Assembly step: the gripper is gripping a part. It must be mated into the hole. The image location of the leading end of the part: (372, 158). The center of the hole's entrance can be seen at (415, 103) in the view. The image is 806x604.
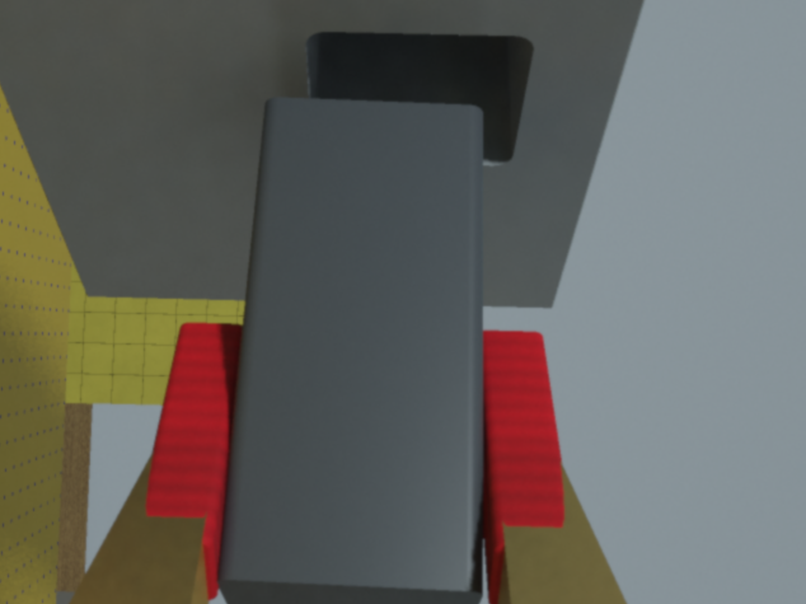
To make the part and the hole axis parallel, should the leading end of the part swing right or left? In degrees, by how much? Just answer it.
1 deg left
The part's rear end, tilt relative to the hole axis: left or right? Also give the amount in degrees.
1 deg left
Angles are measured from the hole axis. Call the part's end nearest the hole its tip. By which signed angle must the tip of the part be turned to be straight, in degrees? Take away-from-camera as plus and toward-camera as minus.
+3°
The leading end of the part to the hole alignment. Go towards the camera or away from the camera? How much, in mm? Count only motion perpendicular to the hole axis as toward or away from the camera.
1.7 mm towards
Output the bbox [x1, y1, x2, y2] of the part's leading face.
[263, 96, 484, 212]
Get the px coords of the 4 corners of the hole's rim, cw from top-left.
(304, 31), (536, 36), (511, 166), (312, 161)
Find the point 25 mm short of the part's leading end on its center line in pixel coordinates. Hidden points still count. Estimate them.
(364, 332)
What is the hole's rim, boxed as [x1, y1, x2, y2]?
[304, 31, 536, 166]
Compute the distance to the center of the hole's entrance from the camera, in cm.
16.3 cm
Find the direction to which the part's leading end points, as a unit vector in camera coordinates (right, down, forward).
[0.05, -0.88, 0.47]
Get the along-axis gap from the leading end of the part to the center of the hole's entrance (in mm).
7.9
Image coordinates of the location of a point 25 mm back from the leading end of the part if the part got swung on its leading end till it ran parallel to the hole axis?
(368, 328)
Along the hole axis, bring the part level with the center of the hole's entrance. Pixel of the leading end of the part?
(374, 110)
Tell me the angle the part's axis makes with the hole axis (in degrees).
3
